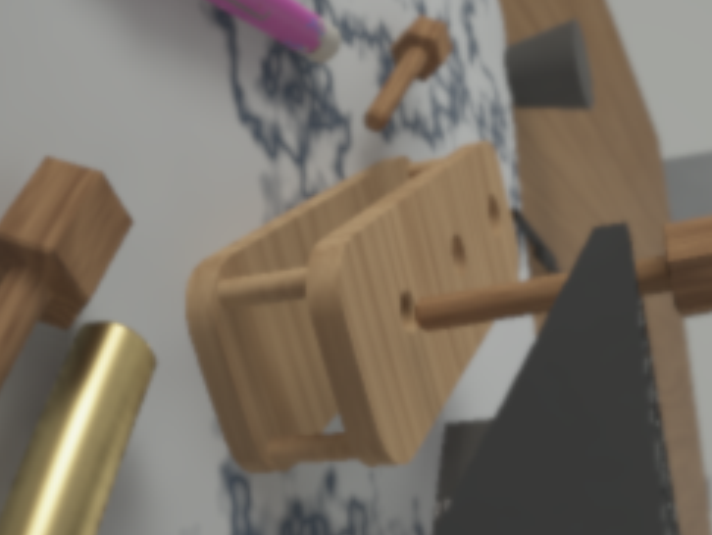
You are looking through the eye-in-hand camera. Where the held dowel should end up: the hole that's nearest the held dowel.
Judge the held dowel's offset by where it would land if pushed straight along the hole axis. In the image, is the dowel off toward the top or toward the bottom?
Bottom

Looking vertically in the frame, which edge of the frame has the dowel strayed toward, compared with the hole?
The bottom edge

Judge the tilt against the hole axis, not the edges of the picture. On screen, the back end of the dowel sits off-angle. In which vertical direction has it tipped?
Up

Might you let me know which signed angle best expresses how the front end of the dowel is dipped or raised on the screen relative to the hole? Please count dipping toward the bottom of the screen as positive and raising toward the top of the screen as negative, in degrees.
+2°
